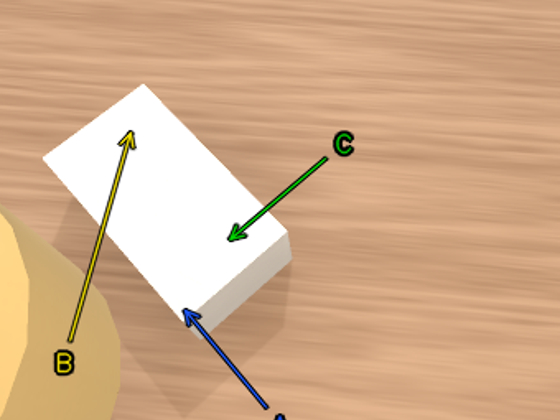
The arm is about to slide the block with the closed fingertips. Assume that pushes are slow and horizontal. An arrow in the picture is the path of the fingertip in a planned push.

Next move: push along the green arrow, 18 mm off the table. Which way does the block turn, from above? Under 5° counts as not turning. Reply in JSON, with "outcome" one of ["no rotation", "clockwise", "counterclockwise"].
{"outcome": "clockwise"}
